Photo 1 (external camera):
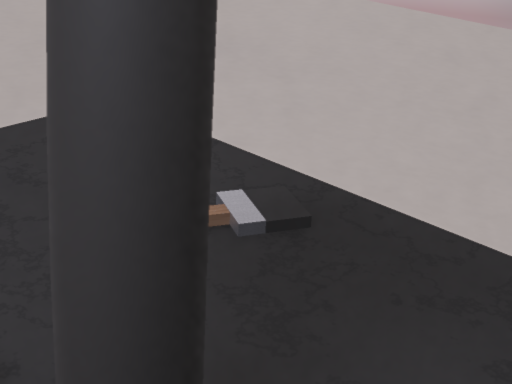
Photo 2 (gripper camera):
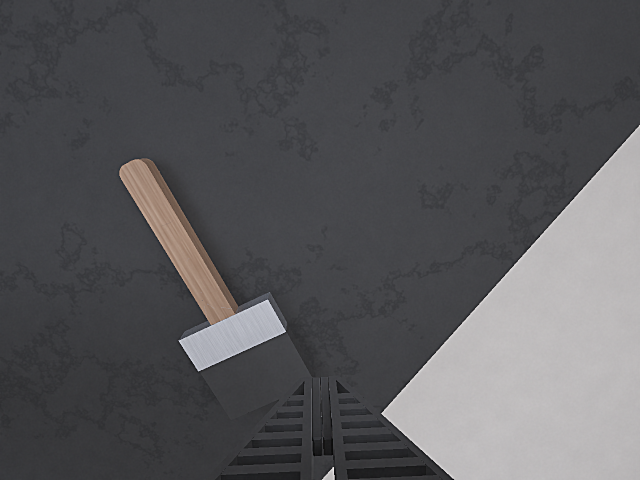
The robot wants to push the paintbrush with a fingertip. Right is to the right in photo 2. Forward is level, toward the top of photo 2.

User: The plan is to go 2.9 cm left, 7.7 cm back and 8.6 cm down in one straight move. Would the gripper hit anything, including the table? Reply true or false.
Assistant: false
